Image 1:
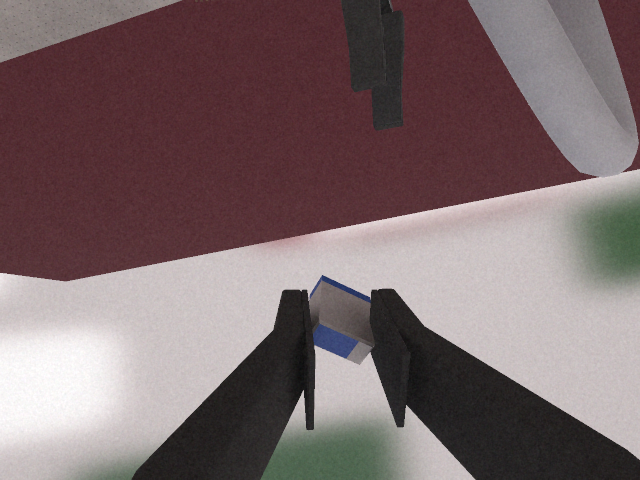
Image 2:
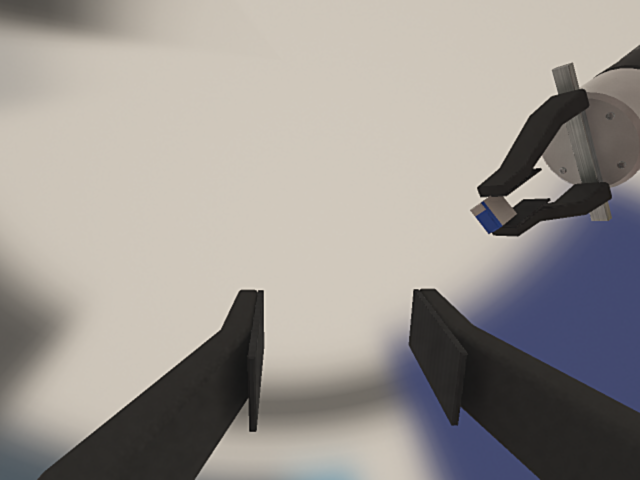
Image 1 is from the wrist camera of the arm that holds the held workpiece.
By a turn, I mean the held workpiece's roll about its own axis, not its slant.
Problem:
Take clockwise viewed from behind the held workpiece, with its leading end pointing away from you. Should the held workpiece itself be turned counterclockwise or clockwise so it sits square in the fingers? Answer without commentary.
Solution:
counterclockwise

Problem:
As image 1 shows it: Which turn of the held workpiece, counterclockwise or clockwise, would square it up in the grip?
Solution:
counterclockwise

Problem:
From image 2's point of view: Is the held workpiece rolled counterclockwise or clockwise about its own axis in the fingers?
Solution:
counterclockwise

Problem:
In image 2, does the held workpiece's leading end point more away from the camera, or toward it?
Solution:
toward
